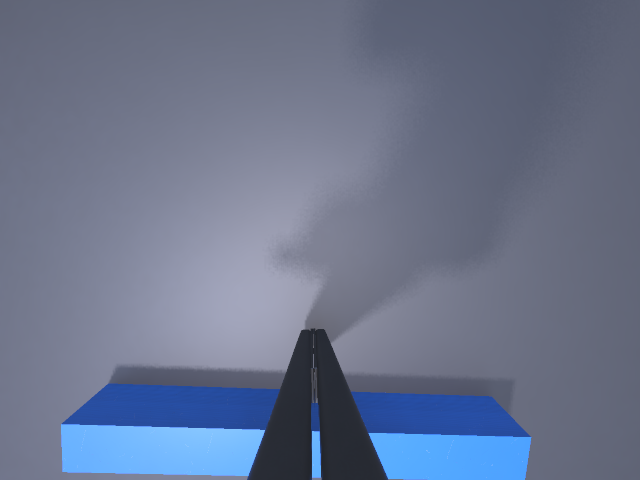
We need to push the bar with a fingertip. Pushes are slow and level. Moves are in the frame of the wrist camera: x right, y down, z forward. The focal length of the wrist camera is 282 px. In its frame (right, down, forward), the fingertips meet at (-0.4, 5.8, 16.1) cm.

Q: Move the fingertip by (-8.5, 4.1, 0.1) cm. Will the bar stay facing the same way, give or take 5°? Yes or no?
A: No

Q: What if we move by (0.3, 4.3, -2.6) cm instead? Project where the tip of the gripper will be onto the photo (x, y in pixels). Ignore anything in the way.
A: (317, 451)

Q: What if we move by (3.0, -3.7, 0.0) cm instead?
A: (365, 275)

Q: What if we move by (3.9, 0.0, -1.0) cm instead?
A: (385, 348)
